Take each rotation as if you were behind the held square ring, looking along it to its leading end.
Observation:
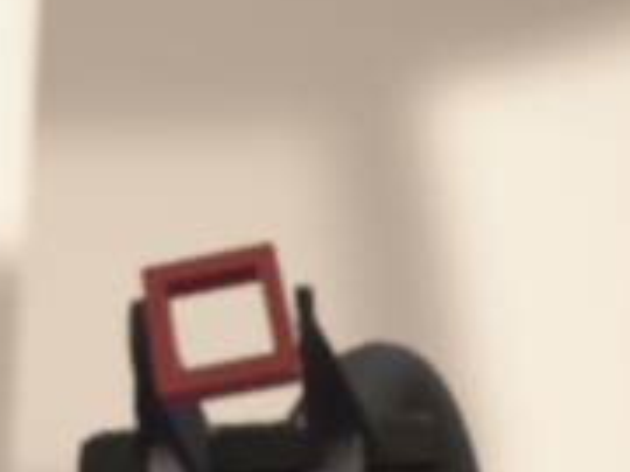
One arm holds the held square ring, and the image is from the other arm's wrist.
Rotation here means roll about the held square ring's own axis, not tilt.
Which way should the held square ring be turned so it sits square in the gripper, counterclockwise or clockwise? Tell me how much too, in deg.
Counterclockwise, 8°
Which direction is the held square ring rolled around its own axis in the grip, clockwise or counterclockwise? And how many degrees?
Clockwise, 8°
